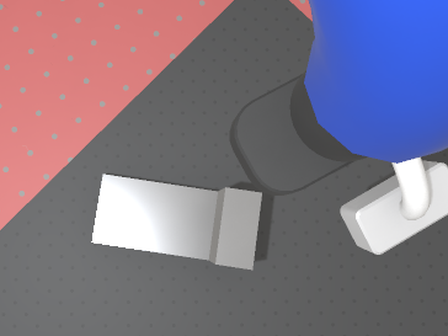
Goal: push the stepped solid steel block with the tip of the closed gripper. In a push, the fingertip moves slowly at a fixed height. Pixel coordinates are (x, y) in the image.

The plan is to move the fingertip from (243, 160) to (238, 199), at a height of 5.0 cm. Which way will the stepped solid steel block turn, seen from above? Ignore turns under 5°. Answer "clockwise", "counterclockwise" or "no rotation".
clockwise
